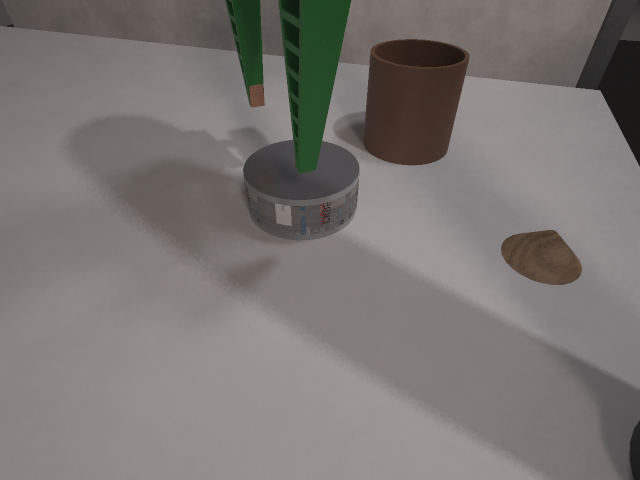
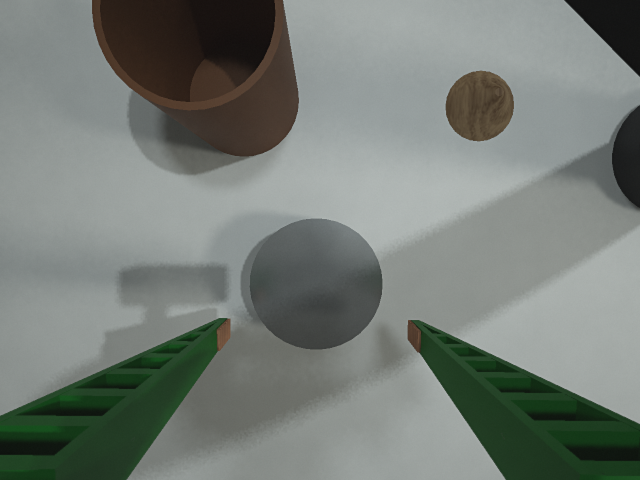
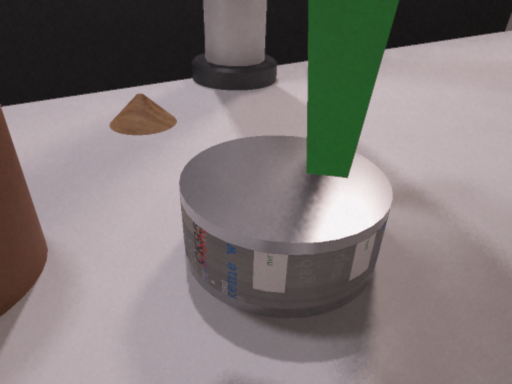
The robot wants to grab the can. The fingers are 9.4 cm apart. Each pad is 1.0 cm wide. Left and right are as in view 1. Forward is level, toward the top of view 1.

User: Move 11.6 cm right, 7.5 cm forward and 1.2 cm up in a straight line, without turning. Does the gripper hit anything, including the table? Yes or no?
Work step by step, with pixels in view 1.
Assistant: Path of the gripper's tip: (278, 133) to (431, 75)
Height above the table: 6.5 cm to 7.7 cm
After 10.3 cm, a finger hits the mug at (373, 55).
Answer: Yes
